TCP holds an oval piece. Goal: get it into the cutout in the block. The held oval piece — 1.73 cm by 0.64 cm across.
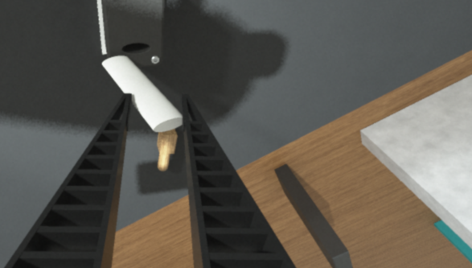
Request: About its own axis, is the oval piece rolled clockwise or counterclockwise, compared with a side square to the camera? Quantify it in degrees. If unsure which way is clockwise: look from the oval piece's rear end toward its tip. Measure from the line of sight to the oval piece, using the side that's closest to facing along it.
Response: clockwise, 33°
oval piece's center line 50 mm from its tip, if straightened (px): [124, 106]
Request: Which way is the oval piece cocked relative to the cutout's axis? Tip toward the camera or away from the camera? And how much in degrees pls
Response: toward, 4°
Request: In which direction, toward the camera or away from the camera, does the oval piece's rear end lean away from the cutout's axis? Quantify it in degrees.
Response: away, 4°
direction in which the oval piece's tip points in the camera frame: [-0.46, -0.56, 0.69]
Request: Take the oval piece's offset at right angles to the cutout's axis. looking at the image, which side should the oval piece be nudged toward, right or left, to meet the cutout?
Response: right
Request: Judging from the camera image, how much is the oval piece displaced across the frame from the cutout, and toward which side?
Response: 14.3 mm toward the left
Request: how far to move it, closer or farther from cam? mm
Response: closer, 3.3 mm
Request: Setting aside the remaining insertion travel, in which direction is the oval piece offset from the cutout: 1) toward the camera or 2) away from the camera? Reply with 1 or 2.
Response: 2
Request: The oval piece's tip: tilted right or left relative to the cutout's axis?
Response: left
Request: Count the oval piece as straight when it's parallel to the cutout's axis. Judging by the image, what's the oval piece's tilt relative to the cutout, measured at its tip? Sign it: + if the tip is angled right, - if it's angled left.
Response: -16°
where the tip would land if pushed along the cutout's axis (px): [115, 58]
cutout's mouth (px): [136, 48]
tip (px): [115, 61]
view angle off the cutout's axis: 25°
